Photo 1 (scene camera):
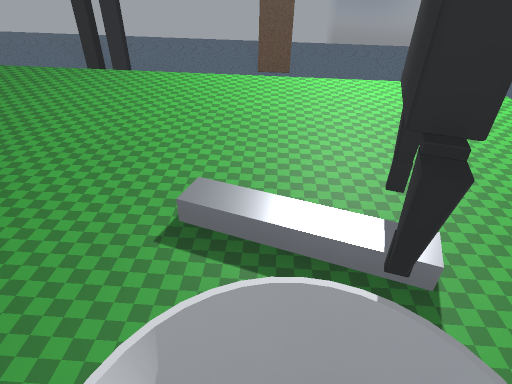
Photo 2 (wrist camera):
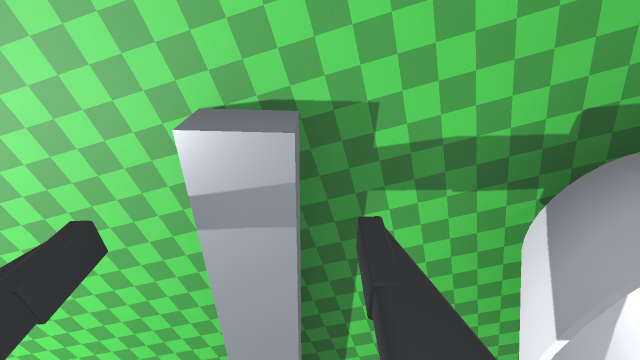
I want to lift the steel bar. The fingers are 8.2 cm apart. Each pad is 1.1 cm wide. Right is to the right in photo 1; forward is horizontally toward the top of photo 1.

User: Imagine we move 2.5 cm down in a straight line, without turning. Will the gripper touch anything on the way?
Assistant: No.
